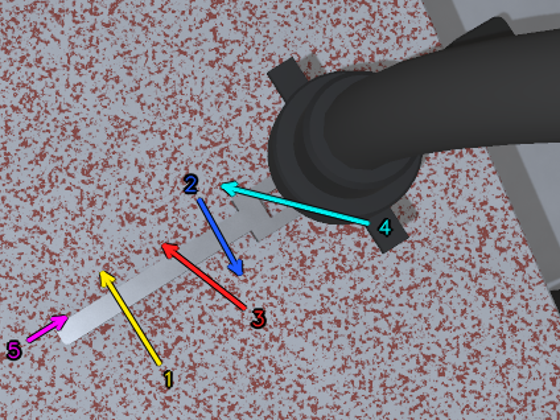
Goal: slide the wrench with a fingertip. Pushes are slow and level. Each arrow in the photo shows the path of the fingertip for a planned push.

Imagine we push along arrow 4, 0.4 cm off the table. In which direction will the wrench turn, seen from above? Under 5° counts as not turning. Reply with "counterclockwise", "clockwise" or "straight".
counterclockwise
